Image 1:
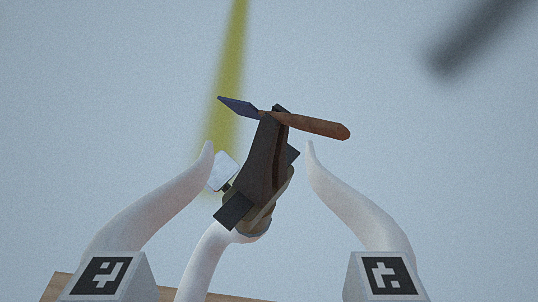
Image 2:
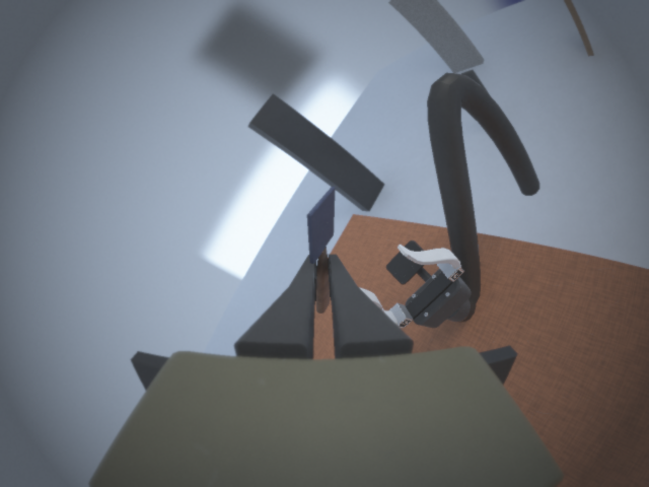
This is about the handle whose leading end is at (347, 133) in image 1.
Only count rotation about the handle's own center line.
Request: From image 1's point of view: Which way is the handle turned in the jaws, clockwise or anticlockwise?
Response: Anticlockwise
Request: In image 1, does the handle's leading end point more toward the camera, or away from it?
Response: Toward
